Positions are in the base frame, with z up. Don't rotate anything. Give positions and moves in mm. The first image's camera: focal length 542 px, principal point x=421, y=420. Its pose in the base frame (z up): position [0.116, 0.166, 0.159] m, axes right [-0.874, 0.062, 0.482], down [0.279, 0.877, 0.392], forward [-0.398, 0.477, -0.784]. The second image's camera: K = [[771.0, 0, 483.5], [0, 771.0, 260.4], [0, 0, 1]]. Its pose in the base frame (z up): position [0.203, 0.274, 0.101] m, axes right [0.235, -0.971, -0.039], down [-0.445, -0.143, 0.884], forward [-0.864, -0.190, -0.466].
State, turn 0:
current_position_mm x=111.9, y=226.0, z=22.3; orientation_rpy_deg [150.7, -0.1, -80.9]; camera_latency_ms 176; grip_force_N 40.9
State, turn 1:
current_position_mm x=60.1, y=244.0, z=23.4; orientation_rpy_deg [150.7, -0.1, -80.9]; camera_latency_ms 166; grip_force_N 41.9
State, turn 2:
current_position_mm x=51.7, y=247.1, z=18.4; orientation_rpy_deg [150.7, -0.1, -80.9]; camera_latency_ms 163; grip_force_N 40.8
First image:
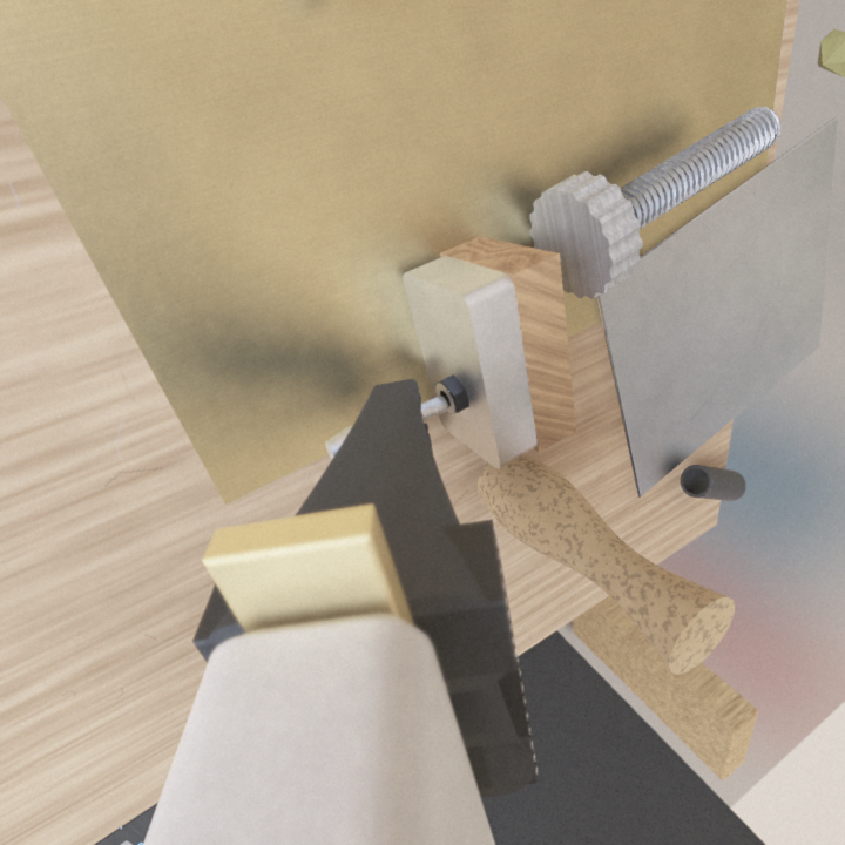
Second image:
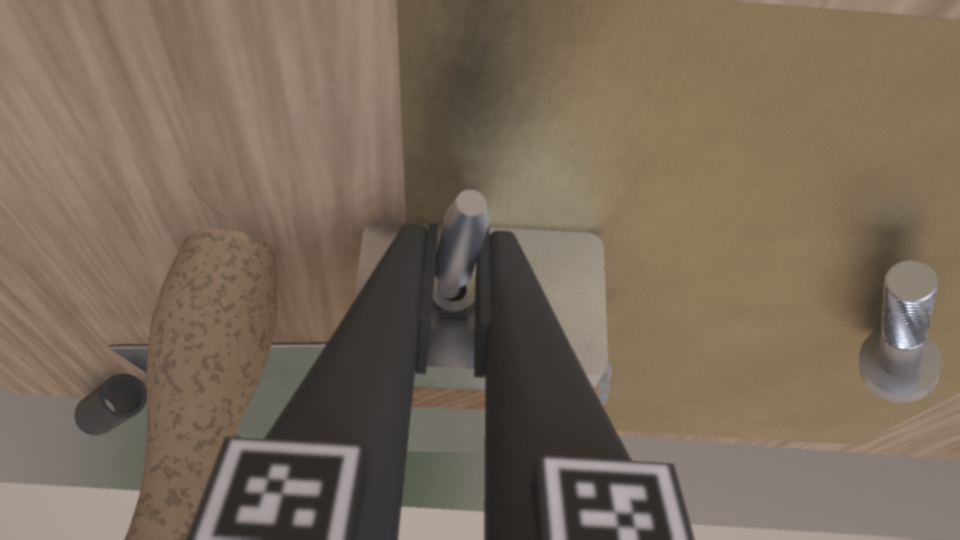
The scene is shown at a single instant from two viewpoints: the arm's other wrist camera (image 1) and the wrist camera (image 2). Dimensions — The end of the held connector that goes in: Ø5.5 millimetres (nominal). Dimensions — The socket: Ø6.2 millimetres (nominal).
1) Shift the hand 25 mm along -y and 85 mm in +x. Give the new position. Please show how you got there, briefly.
Now at x=51.7, y=247.1, z=18.4
Move by x=85.0, y=-25.0, z=0.0
x: 51.7 + 85.0 = 136.7
y: 247.1 - 25.0 = 222.1
z: 18.4 + 0.0 = 18.4
Final answer: x=136.7, y=222.1, z=18.4
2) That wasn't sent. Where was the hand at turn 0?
x=111.9, y=226.0, z=22.3
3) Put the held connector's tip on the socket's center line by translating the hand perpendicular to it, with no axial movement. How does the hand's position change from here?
x=0.3, y=-1.4, z=0.0
